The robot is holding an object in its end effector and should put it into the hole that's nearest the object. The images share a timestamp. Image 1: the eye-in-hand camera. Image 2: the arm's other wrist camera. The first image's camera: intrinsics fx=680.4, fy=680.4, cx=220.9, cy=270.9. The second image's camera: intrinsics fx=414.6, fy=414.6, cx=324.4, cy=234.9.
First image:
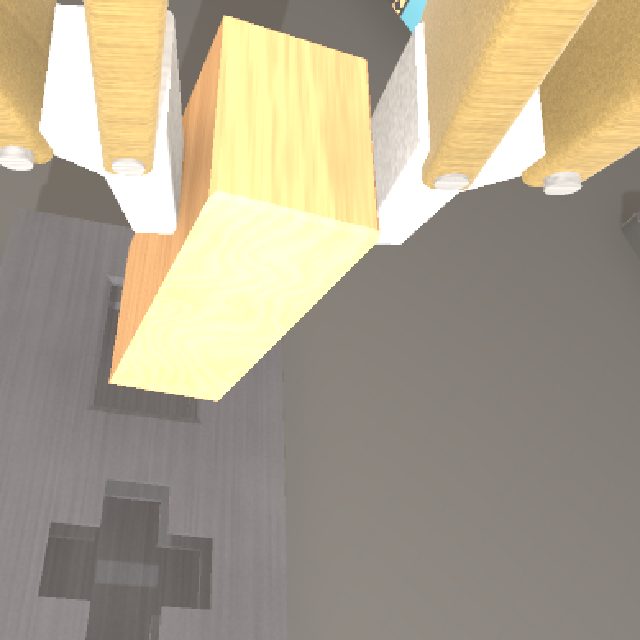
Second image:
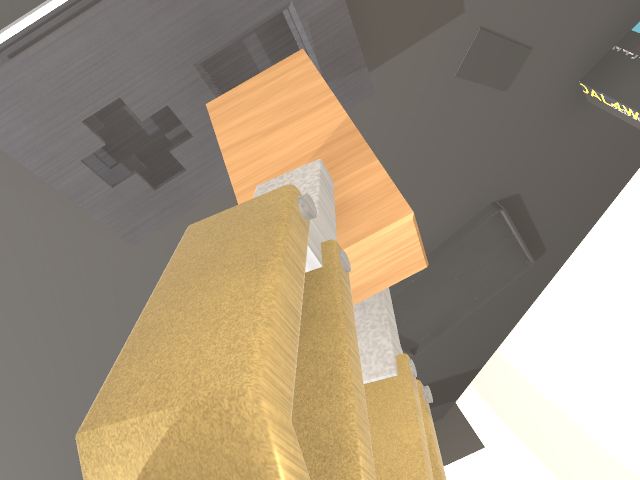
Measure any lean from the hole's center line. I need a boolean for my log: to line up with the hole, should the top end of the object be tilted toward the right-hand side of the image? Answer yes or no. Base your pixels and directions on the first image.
no
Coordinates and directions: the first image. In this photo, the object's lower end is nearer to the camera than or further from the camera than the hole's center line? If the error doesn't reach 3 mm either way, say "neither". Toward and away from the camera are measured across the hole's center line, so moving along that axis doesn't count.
nearer
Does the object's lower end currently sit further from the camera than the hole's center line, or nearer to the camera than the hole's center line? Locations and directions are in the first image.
nearer
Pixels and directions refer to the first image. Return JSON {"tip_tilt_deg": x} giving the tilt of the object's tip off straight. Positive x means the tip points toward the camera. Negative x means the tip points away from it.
{"tip_tilt_deg": -4}
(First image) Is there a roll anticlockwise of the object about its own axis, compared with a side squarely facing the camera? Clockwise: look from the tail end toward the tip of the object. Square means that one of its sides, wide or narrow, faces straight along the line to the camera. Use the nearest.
yes
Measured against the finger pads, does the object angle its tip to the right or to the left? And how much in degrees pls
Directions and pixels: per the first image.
left, 17°
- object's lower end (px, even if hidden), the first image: (170, 322)
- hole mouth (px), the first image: (153, 346)
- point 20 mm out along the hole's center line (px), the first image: (164, 313)
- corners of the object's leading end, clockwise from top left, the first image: (131, 252), (221, 272), (213, 398), (112, 381)
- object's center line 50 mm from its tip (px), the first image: (230, 227)
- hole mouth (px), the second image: (262, 69)
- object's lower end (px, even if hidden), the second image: (270, 104)
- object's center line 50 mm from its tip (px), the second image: (312, 190)
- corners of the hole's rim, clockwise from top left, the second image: (199, 65), (289, 8), (317, 73), (239, 122)
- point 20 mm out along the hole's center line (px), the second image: (277, 89)
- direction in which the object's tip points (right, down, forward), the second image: [-0.35, -0.73, 0.59]
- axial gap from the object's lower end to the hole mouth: 25.0 mm
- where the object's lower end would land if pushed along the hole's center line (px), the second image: (252, 79)
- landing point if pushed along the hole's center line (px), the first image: (155, 363)
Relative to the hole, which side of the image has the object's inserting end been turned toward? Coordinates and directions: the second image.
Right
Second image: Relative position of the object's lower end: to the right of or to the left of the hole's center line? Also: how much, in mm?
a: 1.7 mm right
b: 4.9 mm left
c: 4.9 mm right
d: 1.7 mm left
b
